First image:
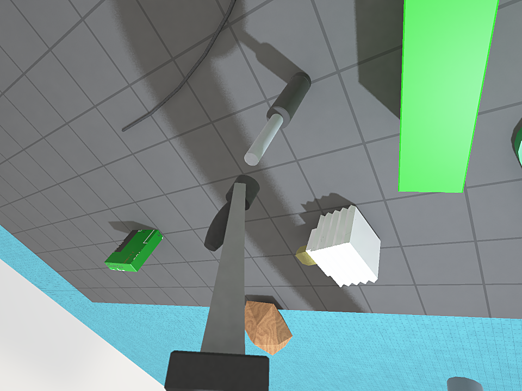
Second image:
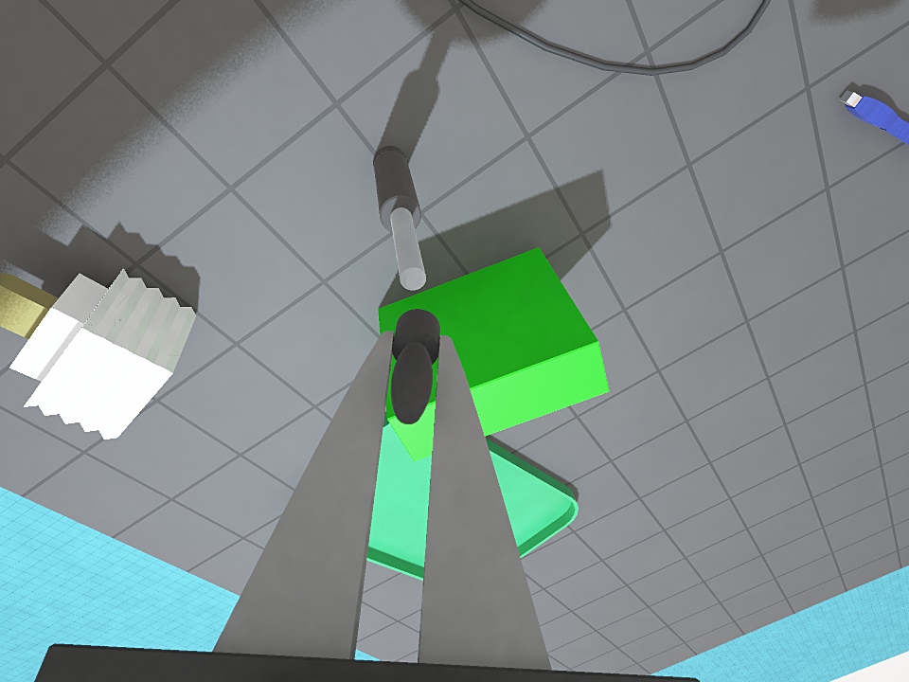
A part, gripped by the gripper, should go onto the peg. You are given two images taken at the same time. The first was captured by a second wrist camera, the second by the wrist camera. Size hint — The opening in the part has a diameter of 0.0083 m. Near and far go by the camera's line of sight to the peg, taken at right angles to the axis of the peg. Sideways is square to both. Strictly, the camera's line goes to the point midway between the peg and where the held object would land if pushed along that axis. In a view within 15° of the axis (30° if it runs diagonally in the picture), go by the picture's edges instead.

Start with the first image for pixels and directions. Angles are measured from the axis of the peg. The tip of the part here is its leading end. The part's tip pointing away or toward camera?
toward

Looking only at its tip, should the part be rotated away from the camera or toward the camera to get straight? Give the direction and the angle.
Away from the camera, 10°

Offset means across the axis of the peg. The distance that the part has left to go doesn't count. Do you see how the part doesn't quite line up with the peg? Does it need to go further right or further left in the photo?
It needs to go further left.

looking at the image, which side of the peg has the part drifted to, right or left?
right
